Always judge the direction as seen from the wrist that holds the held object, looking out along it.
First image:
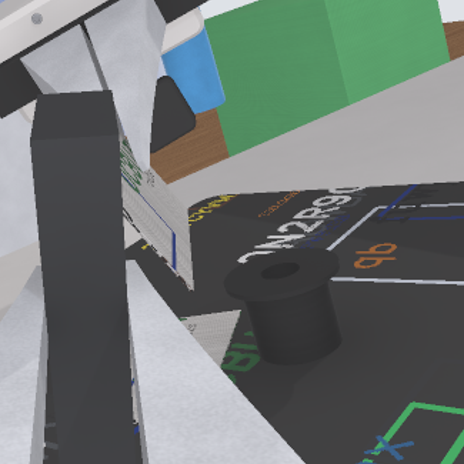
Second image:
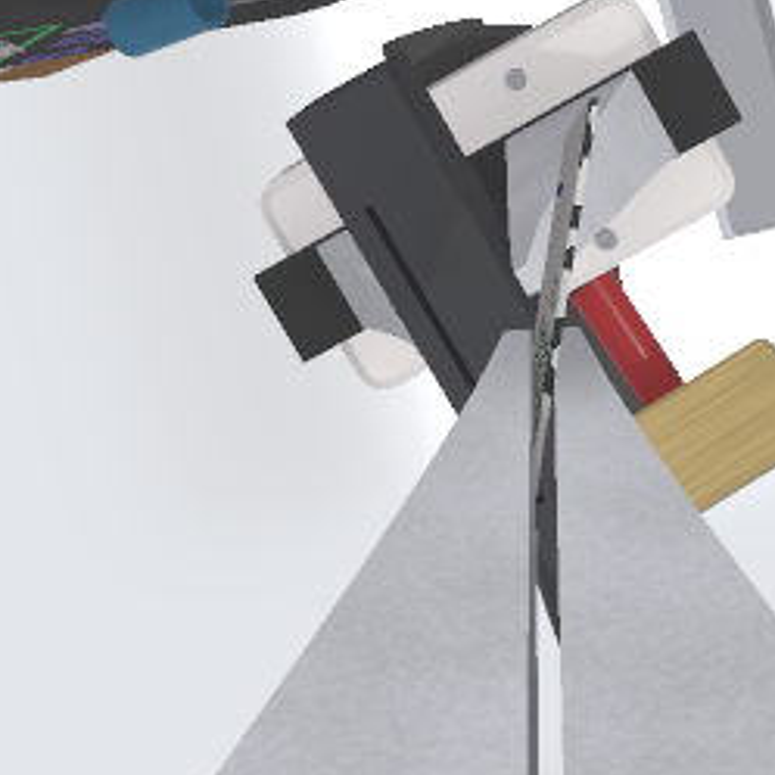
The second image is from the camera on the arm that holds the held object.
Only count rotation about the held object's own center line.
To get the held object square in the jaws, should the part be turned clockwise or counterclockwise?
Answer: counterclockwise
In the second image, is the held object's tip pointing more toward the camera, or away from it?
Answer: away
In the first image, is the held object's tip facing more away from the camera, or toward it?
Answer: toward
